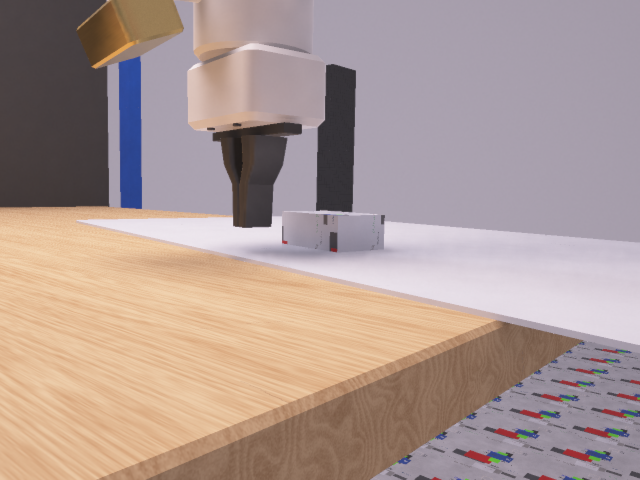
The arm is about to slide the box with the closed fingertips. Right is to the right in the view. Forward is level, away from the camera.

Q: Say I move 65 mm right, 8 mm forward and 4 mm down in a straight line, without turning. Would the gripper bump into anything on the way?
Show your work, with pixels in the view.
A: Path of the gripper's tip: (252, 226) to (353, 233)
Height above the table: 16 mm to 12 mm
After 40 mm, a finger hits the box at (329, 214).
Answer: Yes
